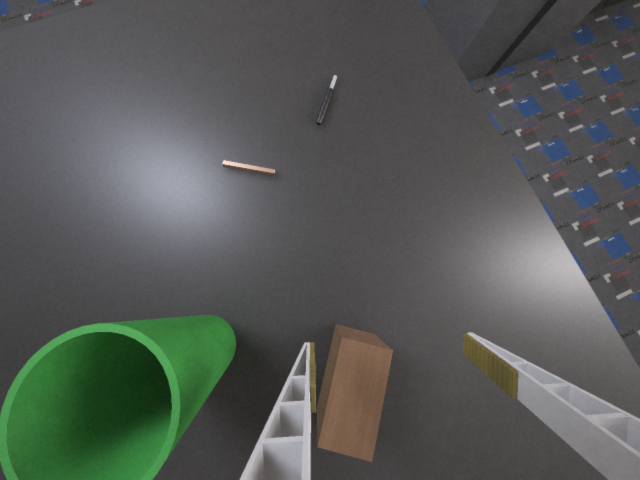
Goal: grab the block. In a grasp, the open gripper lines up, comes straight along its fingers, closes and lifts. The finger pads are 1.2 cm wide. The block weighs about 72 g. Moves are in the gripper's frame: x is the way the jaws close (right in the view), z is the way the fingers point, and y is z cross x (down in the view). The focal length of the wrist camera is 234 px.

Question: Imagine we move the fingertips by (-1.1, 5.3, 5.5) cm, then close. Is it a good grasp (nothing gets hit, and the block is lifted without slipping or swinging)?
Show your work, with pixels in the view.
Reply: Open fingertips: (303, 377) and (404, 370)
Their height above the table: 1.9 cm
Way in: clear.
The fingers overlap it by 3.1 cm from their tips.
Width at the pads: 4.2 cm
Once gripped, the pads press on it about 10° from head-on.
Weight: about 72 g
Center of mass: (351, 381)
The pads can hold that.
Answer: Yes

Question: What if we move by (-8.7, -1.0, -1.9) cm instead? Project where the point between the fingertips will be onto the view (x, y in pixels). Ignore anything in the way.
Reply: (207, 362)

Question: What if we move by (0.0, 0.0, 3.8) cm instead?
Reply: (371, 318)
